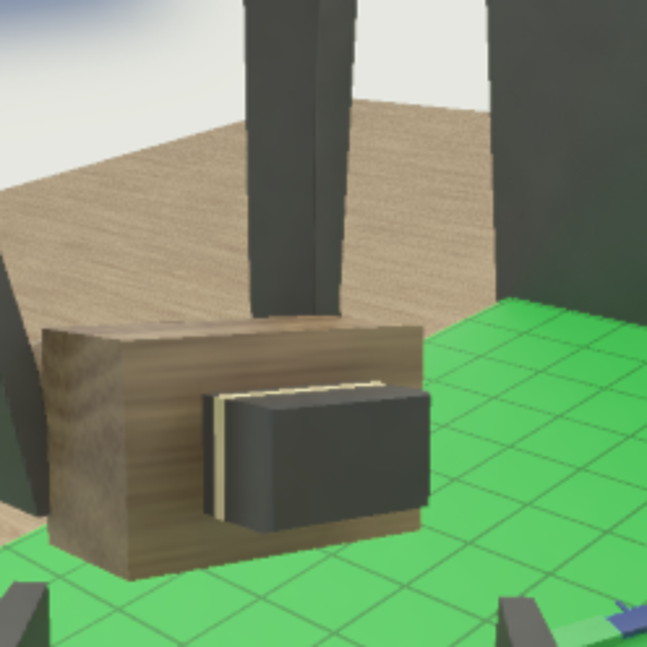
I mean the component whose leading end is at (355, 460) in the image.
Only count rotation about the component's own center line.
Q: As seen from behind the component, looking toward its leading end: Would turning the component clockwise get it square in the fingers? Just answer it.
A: Yes
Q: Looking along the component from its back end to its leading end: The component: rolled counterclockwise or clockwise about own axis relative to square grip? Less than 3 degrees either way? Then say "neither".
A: Counterclockwise
